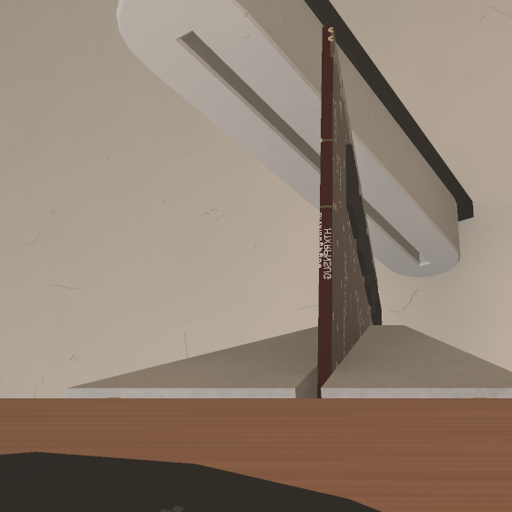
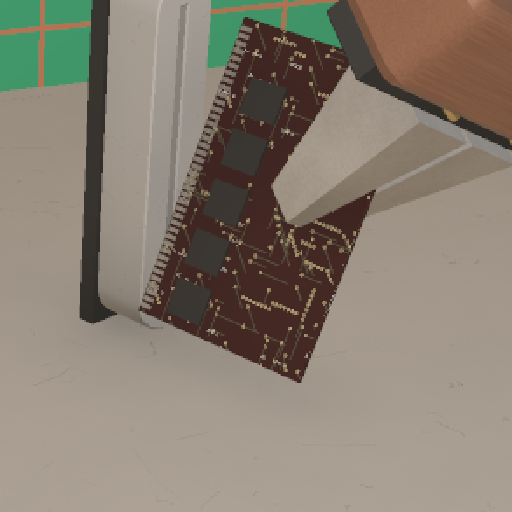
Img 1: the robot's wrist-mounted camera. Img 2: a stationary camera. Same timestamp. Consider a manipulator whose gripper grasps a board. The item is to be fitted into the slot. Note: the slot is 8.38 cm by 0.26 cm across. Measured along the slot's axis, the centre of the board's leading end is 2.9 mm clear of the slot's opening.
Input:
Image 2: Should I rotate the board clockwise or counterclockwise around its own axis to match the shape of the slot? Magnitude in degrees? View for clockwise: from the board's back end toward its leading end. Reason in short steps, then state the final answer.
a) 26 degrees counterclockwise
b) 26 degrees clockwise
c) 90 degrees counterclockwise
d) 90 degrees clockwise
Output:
Across its leading end, its midline runs from (141,303) to (242,24)
Matched to the slot, that would run from (181,298) to (202,22)
So it's rolled about 26° clockwise
Answer: a
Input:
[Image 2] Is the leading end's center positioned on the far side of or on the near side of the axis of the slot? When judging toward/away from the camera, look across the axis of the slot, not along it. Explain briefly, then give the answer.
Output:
Image 2: leading end at (191,167), slot at (174,161)
Image 1: leading end at (358,194), slot at (339,183)
Let g be the gap along the axis, d the offset away from image 2's camera, and s the offset downward in image 2
s ≈ -0.2 mm
In image 2 it looks 4.9 mm out along the axis: 0.79 g + 0.61 d = 4.9
In image 1 it looks 4.1 mm across the axis (right is positive): 0.99 d + 0.12 s = 4.1
Solving: g = 3.0 mm, d = 4.2 mm
Answer: Far side
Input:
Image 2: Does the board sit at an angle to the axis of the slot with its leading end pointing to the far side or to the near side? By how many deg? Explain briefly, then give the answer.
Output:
Leading end at (191,167)
50 mm back along its center line: (336,223)
If it were straight, that would be at (334,223)
The difference has a component of 1.8 px to the far side
At about 2.06 px/mm, that's 1.8 / 2.06 = 0.9 mm
Its back end leans asin(0.9 / 50) = 1° that way, so its leading end points to the near side
Answer: Near side, 1 degree
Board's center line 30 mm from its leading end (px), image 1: (360,322)
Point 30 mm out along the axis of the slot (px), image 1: (337,310)
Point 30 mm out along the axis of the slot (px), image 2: (258,194)
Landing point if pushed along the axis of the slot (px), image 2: (183,163)
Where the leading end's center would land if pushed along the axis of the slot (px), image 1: (358,182)
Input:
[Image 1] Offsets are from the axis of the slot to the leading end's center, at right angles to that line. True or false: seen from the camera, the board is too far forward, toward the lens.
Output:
True
